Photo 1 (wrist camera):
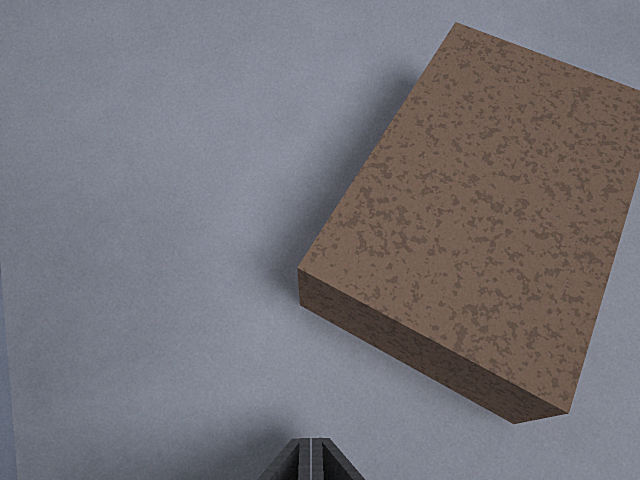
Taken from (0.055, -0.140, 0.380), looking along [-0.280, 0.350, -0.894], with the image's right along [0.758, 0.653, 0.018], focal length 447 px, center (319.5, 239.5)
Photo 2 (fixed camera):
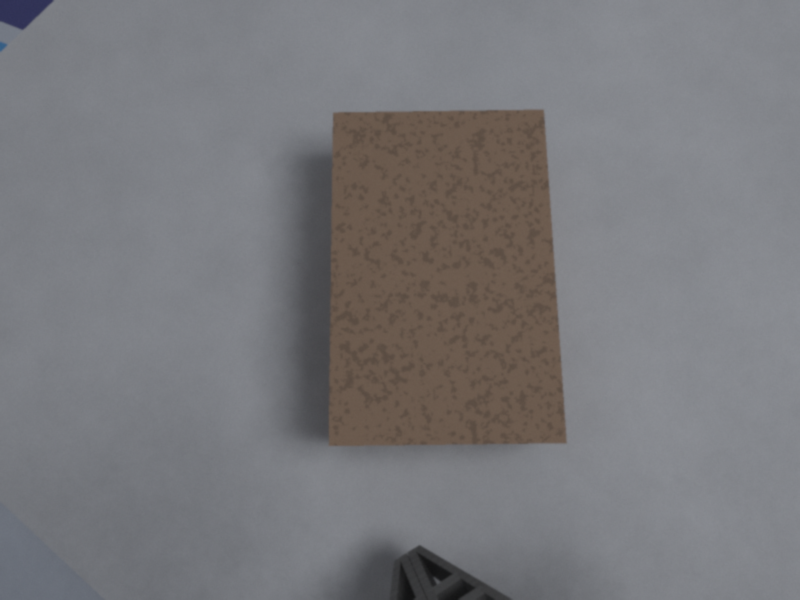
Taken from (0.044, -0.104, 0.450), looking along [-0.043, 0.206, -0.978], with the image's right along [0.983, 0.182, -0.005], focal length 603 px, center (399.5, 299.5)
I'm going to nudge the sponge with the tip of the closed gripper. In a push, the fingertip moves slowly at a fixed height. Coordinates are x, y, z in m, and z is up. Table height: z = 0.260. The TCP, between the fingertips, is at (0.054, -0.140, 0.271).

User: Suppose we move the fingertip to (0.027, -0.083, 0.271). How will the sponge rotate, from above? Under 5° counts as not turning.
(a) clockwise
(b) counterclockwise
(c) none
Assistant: a
